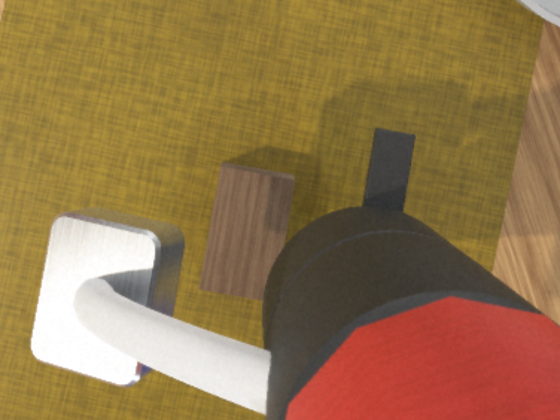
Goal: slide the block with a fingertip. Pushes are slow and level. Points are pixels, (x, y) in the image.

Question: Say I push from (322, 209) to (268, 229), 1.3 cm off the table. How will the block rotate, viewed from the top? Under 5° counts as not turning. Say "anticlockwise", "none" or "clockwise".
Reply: none
